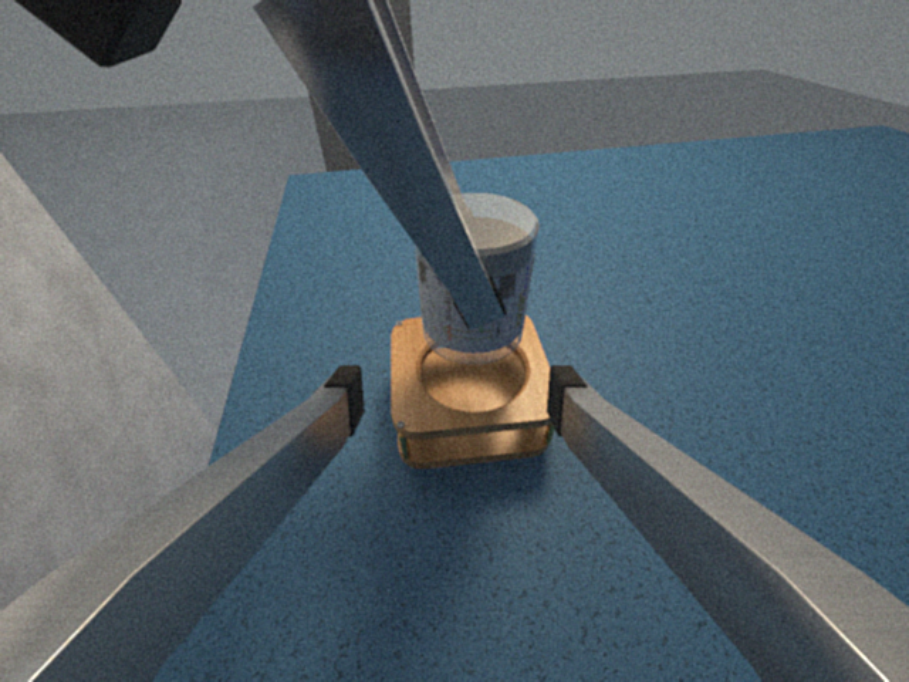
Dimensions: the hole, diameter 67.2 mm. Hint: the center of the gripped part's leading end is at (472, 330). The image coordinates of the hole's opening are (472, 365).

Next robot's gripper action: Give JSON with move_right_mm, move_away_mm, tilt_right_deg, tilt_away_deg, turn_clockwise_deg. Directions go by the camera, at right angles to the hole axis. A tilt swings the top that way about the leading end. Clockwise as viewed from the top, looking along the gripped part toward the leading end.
{"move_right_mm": 0.8, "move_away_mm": -3.3, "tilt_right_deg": 0, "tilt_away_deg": 0, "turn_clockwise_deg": 0}
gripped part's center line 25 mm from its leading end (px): (473, 296)
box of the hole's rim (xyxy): [419, 329, 526, 409]
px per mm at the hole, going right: 1.6
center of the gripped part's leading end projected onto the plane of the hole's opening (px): (471, 361)
